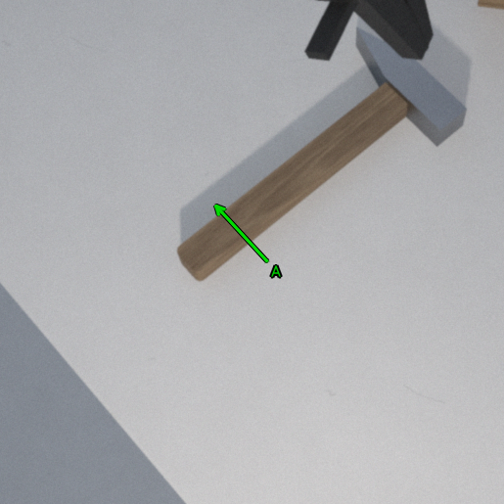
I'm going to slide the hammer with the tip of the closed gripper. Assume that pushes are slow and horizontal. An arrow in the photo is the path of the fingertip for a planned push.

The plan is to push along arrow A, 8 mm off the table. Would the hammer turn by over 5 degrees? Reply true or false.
true
